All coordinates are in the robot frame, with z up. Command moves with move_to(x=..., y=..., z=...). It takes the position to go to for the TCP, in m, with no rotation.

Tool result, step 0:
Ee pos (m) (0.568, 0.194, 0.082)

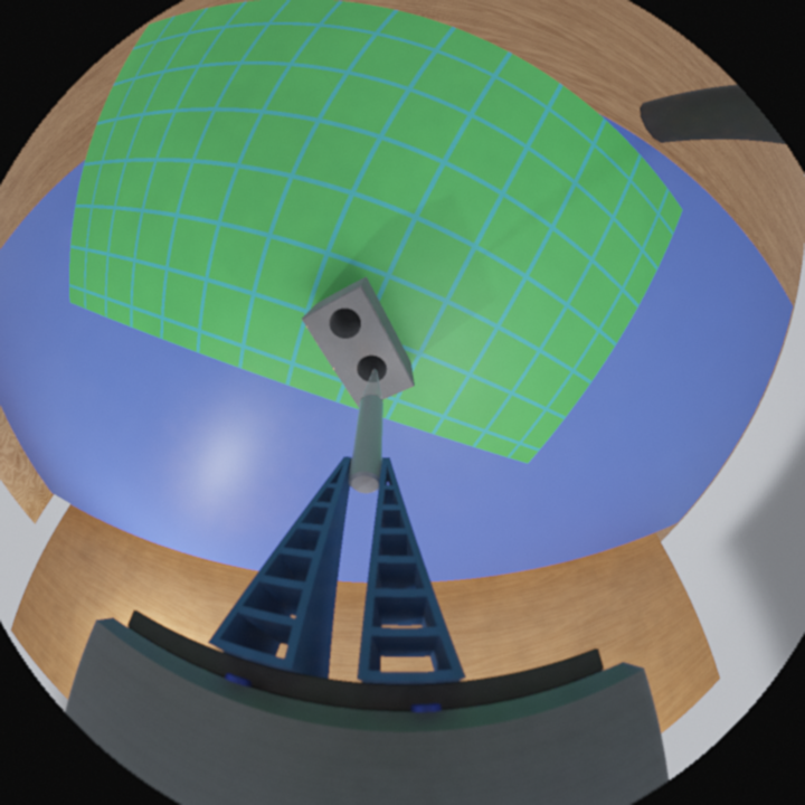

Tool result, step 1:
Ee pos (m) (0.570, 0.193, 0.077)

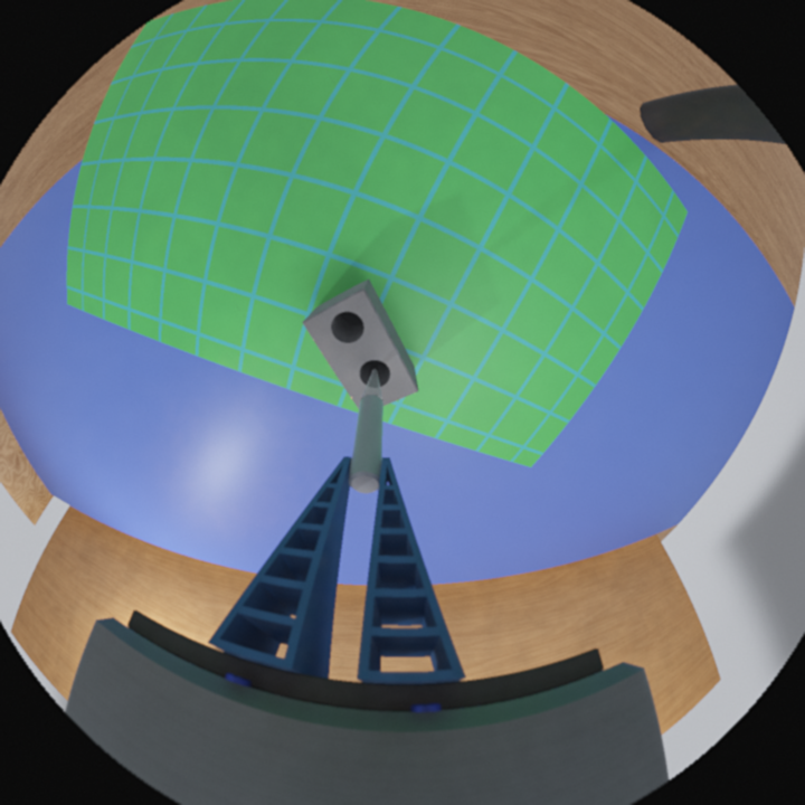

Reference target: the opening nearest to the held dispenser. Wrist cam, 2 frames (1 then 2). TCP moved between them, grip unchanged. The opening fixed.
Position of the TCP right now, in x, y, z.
(0.570, 0.193, 0.077)
